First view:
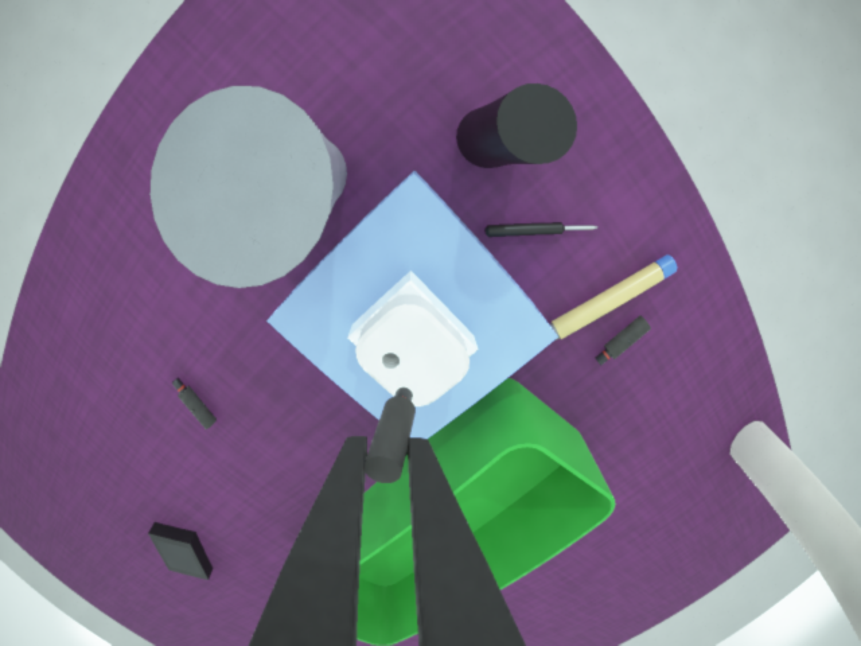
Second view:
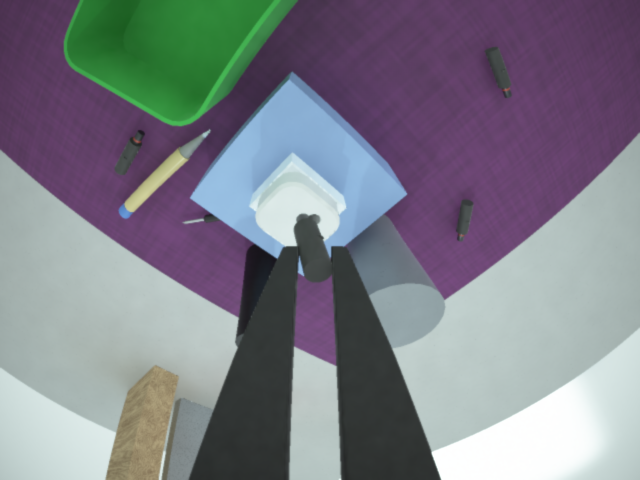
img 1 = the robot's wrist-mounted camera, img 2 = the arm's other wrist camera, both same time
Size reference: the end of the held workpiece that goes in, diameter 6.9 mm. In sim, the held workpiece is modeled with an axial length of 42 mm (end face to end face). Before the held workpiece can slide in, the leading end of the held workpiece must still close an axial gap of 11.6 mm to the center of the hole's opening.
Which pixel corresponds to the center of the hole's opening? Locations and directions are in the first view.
[390, 361]
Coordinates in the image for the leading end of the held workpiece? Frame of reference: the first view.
[404, 394]
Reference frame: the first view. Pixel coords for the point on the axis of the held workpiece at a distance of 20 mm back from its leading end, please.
[395, 426]
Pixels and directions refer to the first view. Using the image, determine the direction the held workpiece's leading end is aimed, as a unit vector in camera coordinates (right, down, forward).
[0.11, -0.42, 0.90]
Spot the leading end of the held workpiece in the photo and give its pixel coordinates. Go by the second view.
[302, 219]
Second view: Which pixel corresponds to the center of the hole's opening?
[314, 219]
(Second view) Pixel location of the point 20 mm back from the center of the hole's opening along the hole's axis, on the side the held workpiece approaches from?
[315, 241]
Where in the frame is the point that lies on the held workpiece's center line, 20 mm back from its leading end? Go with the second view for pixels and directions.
[309, 240]
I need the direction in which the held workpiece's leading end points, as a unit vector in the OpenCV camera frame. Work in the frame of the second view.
[-0.19, -0.54, 0.82]
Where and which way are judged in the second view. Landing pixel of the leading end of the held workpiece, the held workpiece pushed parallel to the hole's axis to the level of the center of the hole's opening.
[302, 207]
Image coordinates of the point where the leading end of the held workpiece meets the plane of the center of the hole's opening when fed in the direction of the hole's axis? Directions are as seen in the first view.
[404, 379]
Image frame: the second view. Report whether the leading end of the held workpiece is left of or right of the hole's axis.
left
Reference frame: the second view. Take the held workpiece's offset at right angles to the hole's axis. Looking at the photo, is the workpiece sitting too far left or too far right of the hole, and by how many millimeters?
Too far left, 5.9 mm
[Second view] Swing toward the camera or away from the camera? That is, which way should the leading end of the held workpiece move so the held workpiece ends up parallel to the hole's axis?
toward
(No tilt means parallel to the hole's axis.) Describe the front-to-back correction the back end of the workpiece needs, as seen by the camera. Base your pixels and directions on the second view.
Leaning away from the camera
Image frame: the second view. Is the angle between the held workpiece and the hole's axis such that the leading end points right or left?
left
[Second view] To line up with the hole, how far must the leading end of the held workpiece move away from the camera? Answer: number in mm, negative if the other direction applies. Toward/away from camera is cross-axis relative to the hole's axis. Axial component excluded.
8.2
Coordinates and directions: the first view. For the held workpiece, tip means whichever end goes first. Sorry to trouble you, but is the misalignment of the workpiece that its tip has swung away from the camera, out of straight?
No
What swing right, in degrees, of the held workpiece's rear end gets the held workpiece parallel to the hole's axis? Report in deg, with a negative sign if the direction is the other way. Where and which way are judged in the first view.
8
